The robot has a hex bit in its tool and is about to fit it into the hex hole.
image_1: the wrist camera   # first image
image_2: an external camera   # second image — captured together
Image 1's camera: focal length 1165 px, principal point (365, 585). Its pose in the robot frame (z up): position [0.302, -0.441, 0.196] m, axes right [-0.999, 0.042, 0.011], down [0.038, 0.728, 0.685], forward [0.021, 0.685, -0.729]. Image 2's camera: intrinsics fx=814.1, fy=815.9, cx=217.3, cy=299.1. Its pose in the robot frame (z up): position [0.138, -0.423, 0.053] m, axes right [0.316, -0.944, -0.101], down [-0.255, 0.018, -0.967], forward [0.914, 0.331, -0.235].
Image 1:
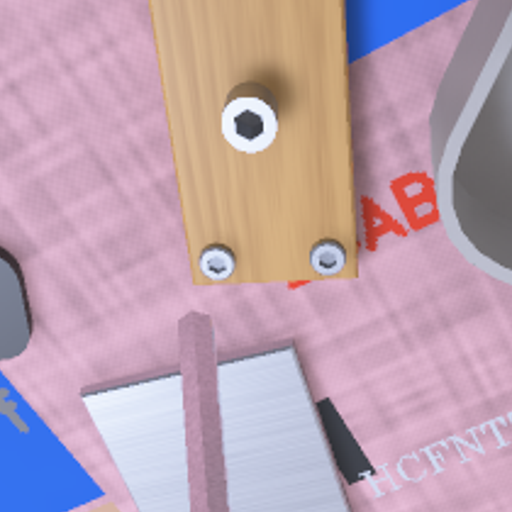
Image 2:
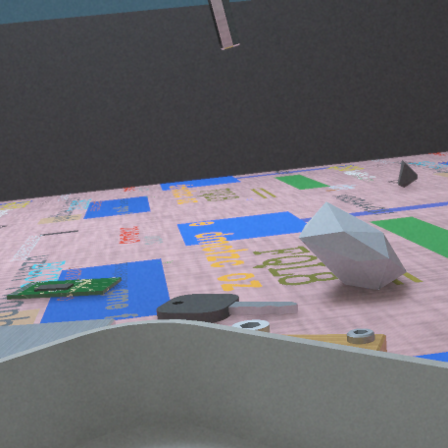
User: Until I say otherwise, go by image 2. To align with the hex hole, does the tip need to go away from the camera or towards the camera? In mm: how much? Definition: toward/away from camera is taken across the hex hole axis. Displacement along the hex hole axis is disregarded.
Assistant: 2.3 mm towards
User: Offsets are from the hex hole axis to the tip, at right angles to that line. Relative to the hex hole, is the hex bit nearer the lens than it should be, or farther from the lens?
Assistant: Farther
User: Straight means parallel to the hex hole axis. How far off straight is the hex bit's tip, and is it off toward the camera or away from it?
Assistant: 5°, away from the camera
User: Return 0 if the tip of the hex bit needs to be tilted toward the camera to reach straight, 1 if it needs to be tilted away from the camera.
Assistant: 0
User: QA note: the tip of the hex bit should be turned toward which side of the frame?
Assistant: Left
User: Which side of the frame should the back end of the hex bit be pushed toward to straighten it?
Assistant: Right
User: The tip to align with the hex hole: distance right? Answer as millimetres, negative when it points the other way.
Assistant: -1.6
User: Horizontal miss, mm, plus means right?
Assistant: 1.6 mm
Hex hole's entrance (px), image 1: (249, 125)
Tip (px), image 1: (195, 324)
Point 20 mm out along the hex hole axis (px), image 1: (241, 175)
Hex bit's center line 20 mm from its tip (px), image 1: (204, 431)
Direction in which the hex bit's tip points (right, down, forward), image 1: [-0.14, -0.77, 0.62]
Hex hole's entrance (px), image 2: (250, 325)
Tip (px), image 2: (230, 47)
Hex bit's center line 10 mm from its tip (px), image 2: (219, 2)
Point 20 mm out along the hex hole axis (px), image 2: (242, 245)
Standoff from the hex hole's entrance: 65.8 mm
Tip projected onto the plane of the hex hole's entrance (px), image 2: (256, 322)
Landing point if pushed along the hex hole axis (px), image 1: (232, 121)
